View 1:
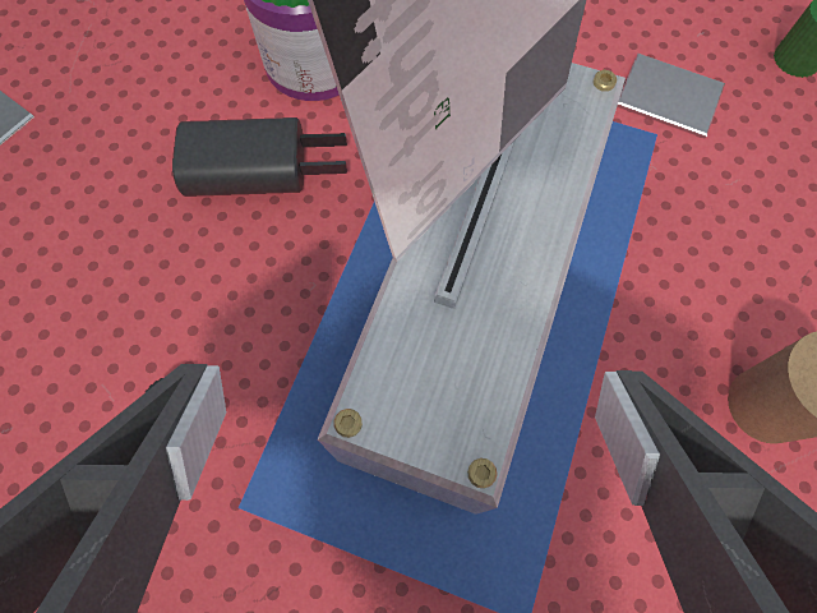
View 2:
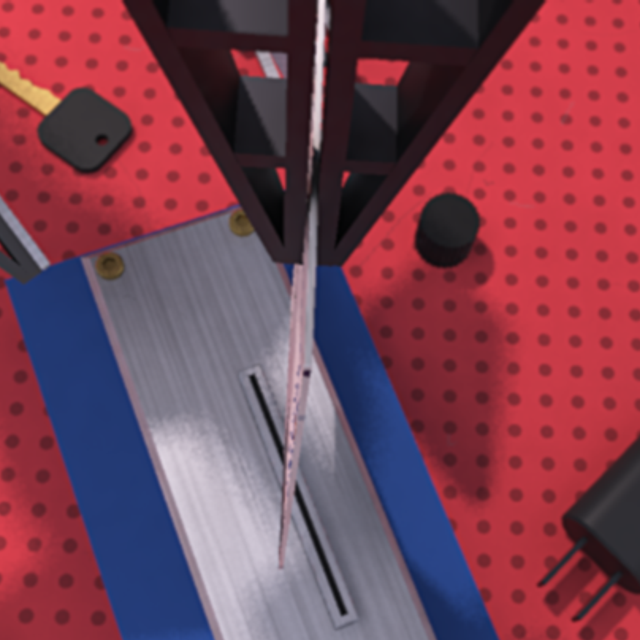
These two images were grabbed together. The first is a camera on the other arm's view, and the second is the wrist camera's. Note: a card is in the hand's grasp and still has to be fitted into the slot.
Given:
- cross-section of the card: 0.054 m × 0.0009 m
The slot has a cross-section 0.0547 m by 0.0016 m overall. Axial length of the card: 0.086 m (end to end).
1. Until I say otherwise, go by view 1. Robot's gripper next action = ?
Tilt the card's top 5° right and 5° away from the camera, pivoting on its leading end. Twist it 23° counterclockwise, as seen from its top. Shift the card 1 mm right and 7 mm away from the camera. Then slide it straight in.
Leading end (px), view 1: (482, 171)
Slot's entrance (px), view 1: (482, 197)
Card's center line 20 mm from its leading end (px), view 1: (484, 115)
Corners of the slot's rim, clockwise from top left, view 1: (510, 114), (515, 116), (451, 290), (445, 288)
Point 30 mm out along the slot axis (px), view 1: (499, 120)
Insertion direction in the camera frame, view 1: [0.00, 0.36, 0.93]
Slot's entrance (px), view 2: (296, 491)
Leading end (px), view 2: (287, 430)
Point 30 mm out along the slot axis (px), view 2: (299, 456)
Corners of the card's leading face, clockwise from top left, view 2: (290, 312), (295, 313), (283, 561), (278, 561)
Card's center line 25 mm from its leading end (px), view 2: (293, 376)
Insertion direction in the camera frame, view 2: [-0.07, 0.31, 0.95]
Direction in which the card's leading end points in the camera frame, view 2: [-0.10, 0.42, 0.90]
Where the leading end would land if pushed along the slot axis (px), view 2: (286, 458)
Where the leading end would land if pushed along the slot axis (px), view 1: (472, 221)
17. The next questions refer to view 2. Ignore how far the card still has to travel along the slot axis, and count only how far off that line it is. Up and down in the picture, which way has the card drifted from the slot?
Up
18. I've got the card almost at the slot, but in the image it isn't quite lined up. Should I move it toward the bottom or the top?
bottom
